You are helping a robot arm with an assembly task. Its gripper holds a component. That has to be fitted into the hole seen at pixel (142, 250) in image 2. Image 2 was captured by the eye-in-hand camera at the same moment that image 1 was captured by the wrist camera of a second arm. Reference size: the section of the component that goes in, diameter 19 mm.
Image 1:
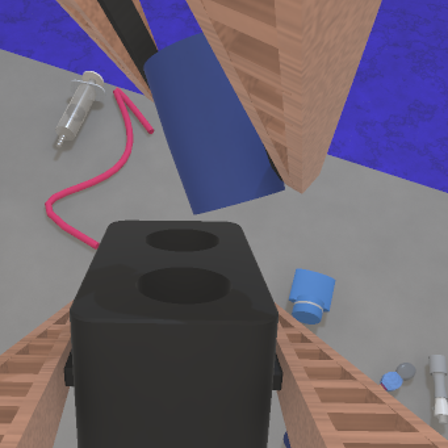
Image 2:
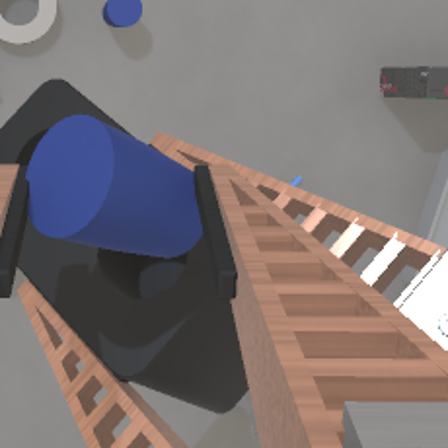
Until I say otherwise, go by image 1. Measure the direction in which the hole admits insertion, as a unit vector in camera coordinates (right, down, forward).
[0.00, 0.94, 0.33]
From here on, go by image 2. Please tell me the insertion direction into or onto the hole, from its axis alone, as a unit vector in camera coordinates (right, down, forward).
[0.38, 0.45, 0.81]
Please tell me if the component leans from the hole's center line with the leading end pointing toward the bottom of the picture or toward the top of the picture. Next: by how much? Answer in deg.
1 degree up
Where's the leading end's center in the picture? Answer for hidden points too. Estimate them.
(171, 211)
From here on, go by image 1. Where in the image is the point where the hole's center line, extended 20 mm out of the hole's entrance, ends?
(185, 188)
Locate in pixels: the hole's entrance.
(183, 283)
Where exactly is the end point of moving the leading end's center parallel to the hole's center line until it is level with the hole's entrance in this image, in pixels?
(233, 300)
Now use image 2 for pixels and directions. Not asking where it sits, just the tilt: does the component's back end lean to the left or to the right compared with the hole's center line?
left
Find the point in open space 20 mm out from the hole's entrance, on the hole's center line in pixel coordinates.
(107, 222)
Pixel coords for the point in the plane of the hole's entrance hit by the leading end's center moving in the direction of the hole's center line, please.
(199, 240)
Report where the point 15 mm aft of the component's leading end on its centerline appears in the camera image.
(117, 192)
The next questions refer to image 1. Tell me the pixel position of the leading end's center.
(238, 202)
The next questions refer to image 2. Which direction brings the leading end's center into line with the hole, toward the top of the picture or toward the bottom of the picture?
down
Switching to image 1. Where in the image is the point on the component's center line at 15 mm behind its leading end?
(216, 120)
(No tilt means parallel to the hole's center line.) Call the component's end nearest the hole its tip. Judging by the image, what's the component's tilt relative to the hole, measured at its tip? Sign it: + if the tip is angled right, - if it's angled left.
17°
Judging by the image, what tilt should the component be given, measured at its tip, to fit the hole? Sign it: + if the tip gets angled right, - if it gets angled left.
-17°
